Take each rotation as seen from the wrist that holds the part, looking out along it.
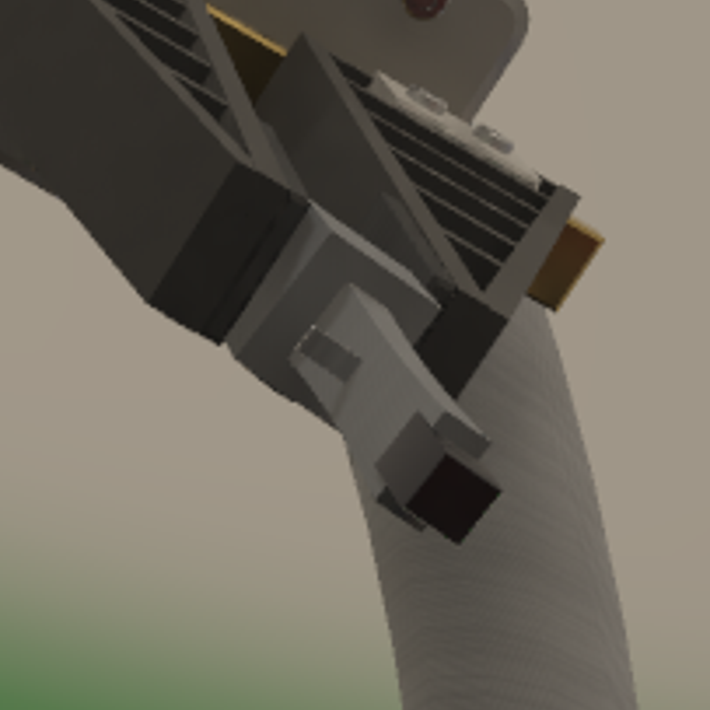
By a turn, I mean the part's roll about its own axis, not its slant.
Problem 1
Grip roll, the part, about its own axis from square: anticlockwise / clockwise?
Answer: anticlockwise
